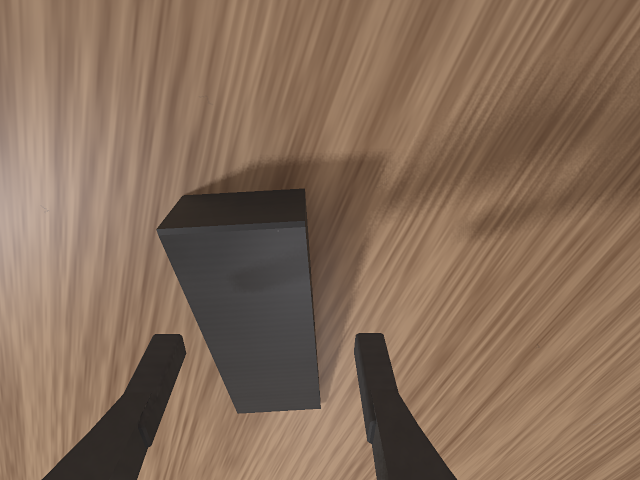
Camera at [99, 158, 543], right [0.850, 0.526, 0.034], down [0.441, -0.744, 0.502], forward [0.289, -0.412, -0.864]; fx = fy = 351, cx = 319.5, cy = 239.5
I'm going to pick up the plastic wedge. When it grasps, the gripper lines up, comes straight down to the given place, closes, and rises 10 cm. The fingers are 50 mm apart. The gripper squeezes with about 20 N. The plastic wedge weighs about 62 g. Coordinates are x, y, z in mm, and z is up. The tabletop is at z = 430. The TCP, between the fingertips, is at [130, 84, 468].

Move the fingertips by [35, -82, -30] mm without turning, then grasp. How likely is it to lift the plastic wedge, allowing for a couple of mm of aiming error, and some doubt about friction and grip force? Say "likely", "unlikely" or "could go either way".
unlikely

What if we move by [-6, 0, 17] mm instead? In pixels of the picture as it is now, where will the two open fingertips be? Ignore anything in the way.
[141, 387] and [343, 385]

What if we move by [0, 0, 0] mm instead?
[184, 344] and [354, 343]

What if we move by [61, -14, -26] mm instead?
[329, 369] and [445, 368]
